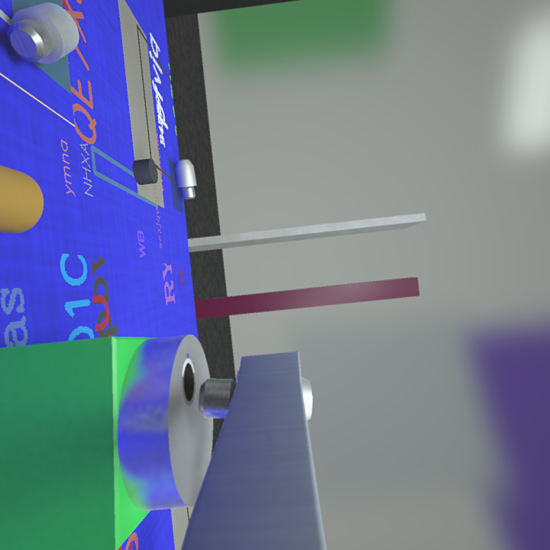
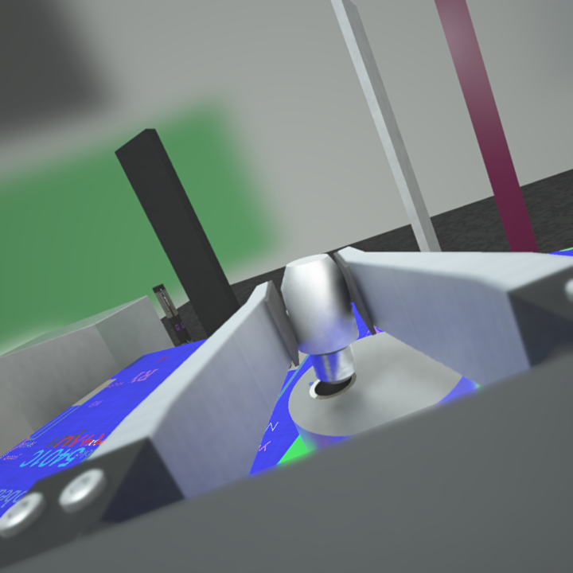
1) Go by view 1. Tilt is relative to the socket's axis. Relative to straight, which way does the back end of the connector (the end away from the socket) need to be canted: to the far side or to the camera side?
Camera side
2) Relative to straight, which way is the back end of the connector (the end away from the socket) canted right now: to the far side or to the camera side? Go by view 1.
Far side
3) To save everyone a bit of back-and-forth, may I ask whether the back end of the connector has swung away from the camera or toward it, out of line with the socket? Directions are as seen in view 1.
Away
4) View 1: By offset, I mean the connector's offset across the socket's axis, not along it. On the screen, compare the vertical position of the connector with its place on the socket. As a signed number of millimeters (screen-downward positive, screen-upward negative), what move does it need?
-6.5 mm
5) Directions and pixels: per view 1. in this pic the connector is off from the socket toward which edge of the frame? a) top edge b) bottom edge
b
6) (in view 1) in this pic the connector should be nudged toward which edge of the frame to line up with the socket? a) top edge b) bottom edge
a
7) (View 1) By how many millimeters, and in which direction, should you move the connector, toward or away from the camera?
2.6 mm away from the camera
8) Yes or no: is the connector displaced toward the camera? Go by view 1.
Yes
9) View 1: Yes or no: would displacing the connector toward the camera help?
No
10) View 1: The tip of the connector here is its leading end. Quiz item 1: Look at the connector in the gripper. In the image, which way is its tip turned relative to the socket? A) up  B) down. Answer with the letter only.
A
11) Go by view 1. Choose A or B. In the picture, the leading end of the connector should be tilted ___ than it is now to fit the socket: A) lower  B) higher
A
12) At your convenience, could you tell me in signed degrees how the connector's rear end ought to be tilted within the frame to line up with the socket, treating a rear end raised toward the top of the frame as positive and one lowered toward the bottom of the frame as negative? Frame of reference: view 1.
+6°
